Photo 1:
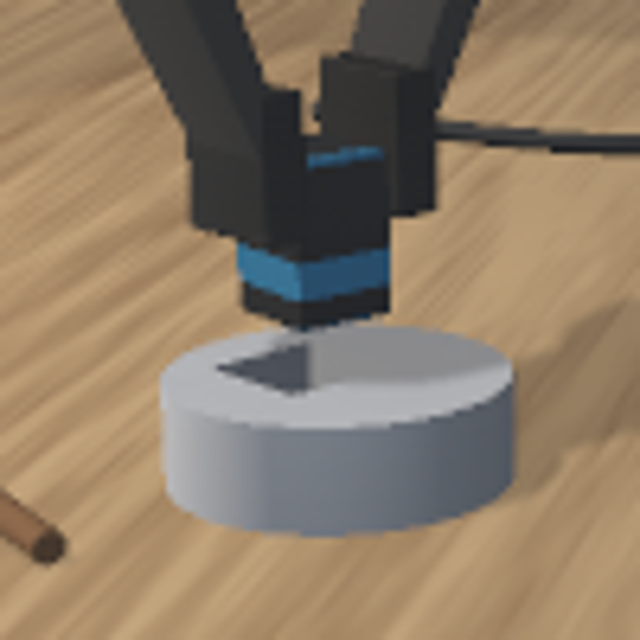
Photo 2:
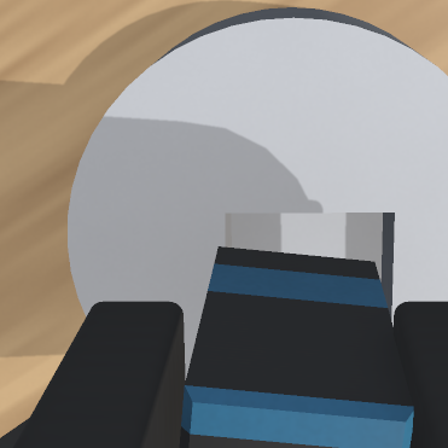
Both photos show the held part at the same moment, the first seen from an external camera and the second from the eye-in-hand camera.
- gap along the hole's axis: 10.9 mm
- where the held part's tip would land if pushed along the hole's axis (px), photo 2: x=288, y=287
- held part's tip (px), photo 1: x=315, y=313
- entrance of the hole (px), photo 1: x=302, y=367
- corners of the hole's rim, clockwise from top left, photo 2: x=224, y=213, x=394, y=212, x=390, y=367, x=227, y=368
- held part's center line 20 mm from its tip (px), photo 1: x=312, y=217
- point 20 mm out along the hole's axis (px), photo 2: x=315, y=363
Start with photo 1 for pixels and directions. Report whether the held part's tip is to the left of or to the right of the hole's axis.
right
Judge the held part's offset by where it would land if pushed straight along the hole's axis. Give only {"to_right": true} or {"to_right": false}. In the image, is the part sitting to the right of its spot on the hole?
{"to_right": true}
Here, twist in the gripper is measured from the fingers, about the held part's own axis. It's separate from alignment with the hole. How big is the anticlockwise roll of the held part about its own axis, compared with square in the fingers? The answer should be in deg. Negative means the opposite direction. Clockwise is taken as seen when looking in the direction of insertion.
-6
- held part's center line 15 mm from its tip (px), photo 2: x=288, y=384
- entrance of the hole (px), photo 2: x=309, y=291
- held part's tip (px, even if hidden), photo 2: x=288, y=322
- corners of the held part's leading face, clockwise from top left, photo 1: x=246, y=311, x=328, y=294, x=384, y=315, x=302, y=332
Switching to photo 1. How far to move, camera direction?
1.5 mm toward the camera.
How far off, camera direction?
1.5 mm too far from the camera.
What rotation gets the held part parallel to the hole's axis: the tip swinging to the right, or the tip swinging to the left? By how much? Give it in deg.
0°
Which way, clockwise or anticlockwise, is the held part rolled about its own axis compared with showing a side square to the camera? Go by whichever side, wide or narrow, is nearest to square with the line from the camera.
anticlockwise
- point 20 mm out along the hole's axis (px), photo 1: x=298, y=272
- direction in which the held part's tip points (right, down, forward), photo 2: [0.00, -0.18, 0.98]
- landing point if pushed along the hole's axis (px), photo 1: x=317, y=365
